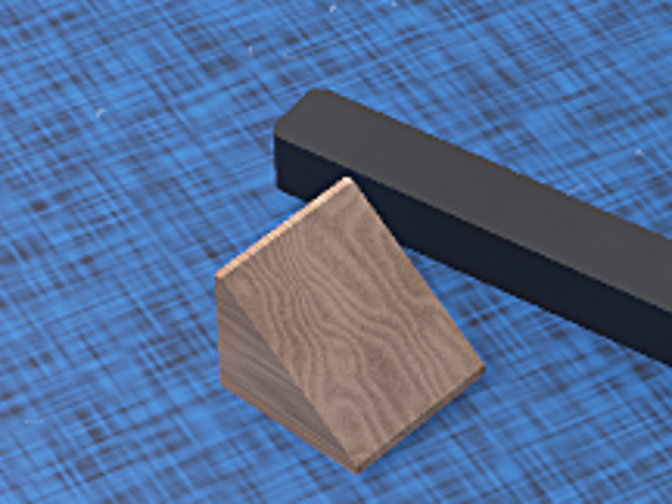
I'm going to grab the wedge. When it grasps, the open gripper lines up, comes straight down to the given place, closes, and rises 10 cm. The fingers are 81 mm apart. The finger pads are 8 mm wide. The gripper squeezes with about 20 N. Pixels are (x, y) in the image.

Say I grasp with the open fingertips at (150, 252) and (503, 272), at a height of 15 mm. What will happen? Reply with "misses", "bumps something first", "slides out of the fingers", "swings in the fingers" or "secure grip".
slides out of the fingers
